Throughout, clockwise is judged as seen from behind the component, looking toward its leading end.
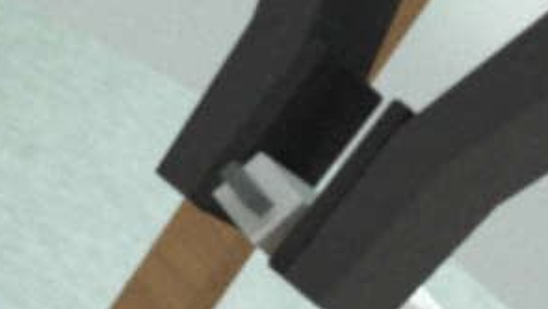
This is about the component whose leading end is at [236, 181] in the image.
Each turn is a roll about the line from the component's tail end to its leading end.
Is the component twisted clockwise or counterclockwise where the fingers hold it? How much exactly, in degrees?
11° counterclockwise
